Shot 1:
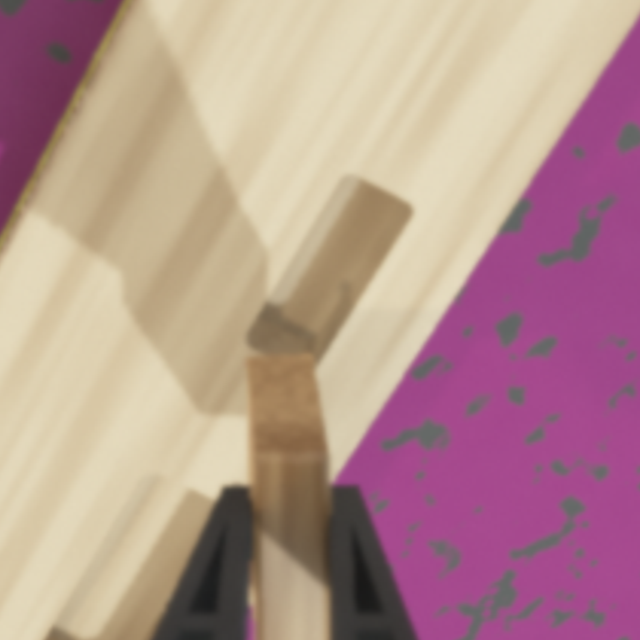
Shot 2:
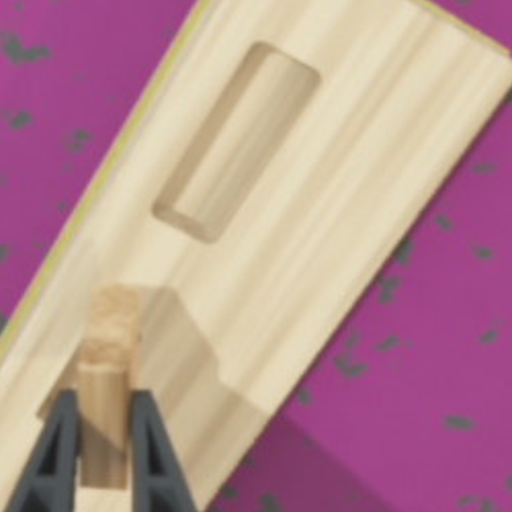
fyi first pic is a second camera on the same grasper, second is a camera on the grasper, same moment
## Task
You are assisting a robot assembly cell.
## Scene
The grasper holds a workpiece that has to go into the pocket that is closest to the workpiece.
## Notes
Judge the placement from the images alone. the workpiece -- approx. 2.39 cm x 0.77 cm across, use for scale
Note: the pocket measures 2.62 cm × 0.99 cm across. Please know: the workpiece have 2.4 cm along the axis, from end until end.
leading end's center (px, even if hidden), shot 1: (280, 446)
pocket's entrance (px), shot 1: (328, 276)
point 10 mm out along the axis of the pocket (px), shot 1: (328, 315)
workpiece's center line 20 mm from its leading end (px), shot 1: (290, 538)
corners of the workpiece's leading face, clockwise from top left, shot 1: (249, 356), (308, 355), (308, 531), (252, 533)
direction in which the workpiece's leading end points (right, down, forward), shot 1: [-0.10, -0.34, 0.94]
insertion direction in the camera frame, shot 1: [-0.02, -0.40, 0.92]
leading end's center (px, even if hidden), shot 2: (116, 340)
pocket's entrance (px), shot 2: (87, 377)
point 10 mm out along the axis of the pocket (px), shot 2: (85, 408)
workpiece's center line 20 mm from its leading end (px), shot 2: (105, 414)
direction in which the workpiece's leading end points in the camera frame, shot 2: [0.06, -0.46, 0.89]
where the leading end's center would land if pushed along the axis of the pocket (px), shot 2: (117, 303)
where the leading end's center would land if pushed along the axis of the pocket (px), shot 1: (282, 390)
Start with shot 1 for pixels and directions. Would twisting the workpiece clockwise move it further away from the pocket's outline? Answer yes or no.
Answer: No
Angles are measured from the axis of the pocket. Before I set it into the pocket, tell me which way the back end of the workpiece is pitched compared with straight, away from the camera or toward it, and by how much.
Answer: Toward the camera by 4°
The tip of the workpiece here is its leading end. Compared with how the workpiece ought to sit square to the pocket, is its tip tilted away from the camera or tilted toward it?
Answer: Away from the camera
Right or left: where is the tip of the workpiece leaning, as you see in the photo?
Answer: left
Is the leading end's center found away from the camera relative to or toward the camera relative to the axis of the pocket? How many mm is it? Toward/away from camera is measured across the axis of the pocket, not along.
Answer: away, 15.8 mm
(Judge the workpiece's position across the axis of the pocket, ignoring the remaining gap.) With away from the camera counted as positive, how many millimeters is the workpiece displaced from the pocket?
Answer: 15.8 mm
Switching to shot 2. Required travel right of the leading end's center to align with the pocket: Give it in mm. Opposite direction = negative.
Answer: -4.9
